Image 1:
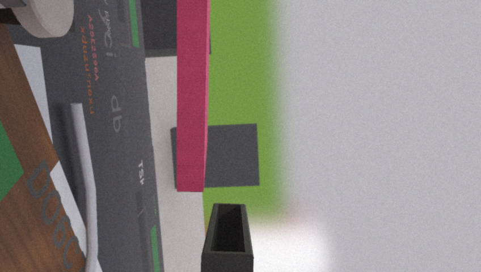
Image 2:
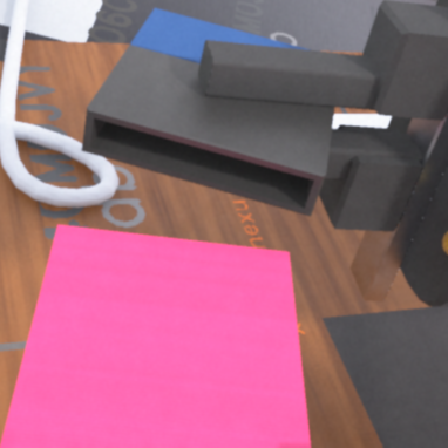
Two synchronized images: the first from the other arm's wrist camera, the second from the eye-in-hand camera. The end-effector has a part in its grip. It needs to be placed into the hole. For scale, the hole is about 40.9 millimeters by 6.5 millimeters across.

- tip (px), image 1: [195, 161]
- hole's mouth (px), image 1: [228, 222]
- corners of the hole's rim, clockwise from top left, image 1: [218, 204], [240, 204], [245, 252], [210, 251]
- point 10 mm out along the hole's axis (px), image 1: [230, 181]
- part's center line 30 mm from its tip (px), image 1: [197, 32]
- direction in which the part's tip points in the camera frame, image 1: [-0.04, 0.97, 0.23]
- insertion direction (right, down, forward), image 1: [-0.04, 1.00, 0.04]
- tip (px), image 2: [172, 248]
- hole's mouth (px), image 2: [199, 163]
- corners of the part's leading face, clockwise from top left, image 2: [58, 223], [288, 251], [282, 272], [57, 246]
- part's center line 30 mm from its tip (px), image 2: [162, 390]
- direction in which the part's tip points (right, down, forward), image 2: [0.03, -0.58, 0.82]
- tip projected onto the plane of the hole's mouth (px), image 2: [190, 200]
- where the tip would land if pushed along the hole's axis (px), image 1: [193, 221]
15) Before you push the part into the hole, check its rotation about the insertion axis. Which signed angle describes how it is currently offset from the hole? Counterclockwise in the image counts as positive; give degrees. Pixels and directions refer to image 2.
+3°
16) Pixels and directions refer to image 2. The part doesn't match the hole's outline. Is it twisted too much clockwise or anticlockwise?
anticlockwise
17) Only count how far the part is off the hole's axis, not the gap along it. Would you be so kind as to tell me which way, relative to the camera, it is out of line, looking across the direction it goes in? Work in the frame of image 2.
Away from the camera
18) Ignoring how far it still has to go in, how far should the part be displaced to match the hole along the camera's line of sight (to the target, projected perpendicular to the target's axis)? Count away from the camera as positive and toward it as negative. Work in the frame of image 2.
-8.6 mm
